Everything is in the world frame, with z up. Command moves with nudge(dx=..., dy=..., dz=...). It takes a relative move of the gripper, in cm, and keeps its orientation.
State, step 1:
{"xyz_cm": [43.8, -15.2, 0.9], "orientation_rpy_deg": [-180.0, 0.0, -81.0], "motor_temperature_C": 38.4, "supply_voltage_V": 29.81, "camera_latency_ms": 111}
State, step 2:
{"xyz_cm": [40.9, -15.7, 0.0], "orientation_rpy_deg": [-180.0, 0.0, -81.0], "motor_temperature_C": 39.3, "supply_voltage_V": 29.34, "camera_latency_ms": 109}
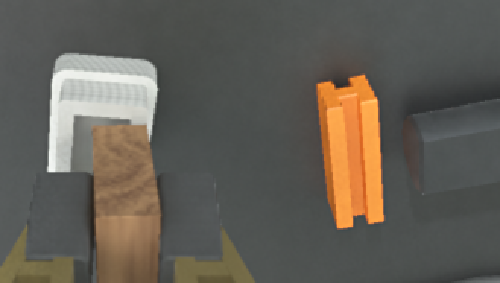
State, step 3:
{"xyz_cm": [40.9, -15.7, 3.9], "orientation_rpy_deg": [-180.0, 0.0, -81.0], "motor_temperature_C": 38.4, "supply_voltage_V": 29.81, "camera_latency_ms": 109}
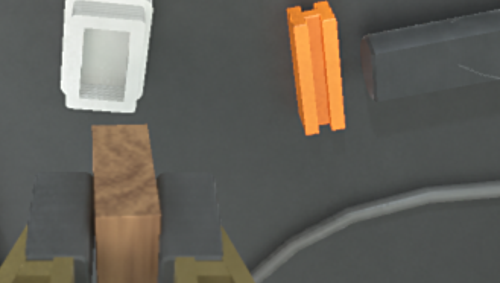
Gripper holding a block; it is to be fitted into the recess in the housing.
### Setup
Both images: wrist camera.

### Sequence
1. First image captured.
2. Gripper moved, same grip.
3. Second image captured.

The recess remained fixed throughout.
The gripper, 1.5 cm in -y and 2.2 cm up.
nudge(dx=0.0, dy=-1.5, dz=2.2)
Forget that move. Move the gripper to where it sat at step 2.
nudge(dx=0.0, dy=0.0, dz=-3.9)
